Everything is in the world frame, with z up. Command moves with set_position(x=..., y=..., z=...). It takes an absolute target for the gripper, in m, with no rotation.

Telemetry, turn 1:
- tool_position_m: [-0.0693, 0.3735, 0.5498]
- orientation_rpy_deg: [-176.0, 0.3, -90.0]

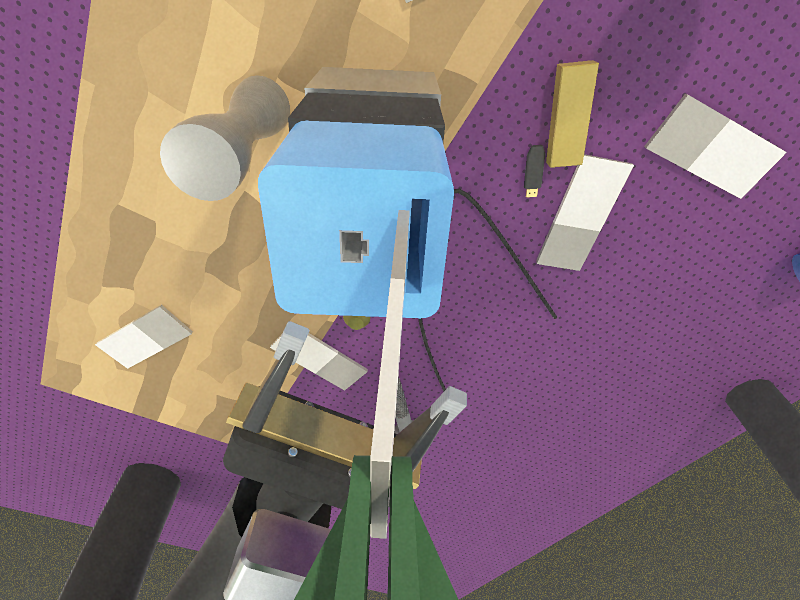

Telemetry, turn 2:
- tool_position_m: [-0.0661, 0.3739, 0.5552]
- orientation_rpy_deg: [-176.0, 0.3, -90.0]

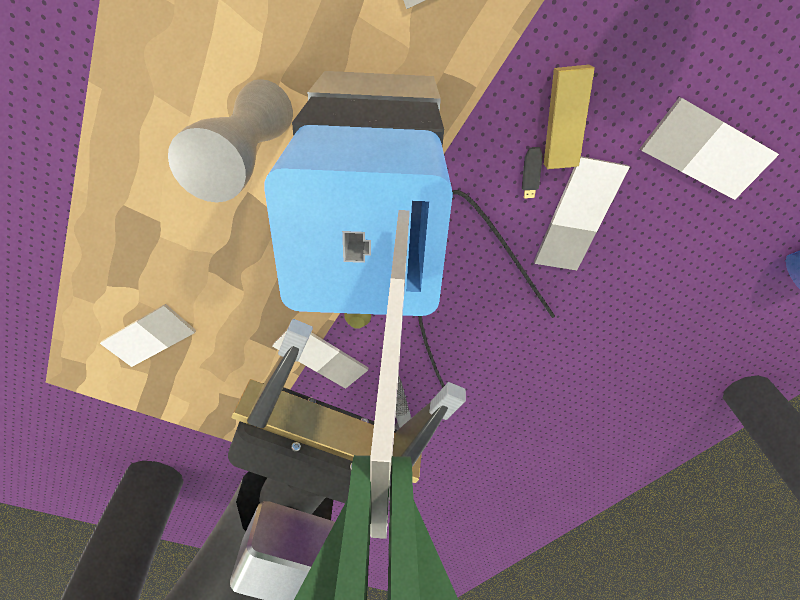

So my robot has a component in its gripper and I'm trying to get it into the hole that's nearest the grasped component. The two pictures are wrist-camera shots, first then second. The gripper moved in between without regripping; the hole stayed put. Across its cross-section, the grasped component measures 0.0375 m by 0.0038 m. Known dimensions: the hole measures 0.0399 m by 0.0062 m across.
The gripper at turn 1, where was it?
[-0.0693, 0.3735, 0.5498]
